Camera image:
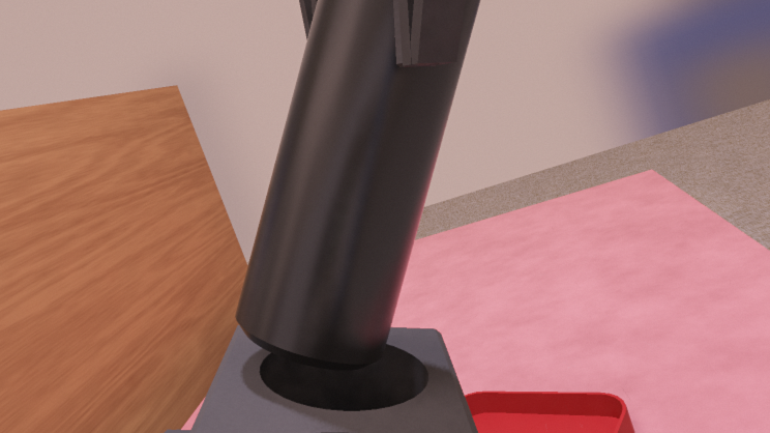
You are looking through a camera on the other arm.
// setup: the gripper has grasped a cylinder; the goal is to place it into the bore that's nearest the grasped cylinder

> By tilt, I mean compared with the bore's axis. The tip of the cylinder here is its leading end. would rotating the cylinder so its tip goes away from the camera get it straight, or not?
yes

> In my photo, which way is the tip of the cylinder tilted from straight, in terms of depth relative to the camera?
Toward the camera

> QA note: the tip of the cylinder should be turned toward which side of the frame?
Right

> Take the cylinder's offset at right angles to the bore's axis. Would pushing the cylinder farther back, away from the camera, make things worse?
Yes

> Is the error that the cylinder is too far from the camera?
Yes

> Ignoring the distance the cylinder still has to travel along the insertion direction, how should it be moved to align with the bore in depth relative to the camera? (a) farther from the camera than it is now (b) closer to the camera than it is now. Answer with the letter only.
b

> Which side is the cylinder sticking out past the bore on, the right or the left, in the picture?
left

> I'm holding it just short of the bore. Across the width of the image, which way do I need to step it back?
To the right.
